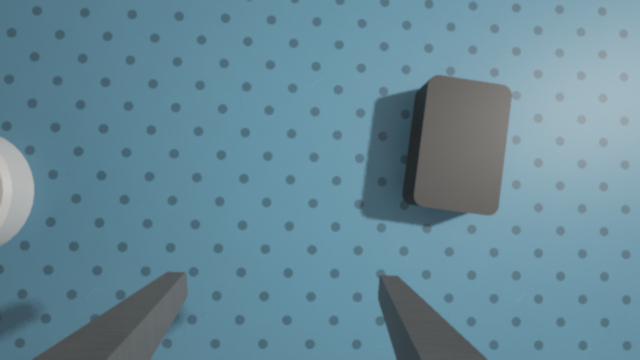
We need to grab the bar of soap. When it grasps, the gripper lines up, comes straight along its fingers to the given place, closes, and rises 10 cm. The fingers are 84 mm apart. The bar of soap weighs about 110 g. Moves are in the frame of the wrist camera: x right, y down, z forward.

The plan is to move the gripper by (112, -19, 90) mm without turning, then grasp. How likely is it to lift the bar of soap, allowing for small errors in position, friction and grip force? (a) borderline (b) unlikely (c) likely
b

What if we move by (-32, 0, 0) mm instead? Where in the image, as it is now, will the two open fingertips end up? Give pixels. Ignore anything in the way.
(113, 283) and (306, 286)

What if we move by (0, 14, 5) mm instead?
(192, 310) and (376, 312)
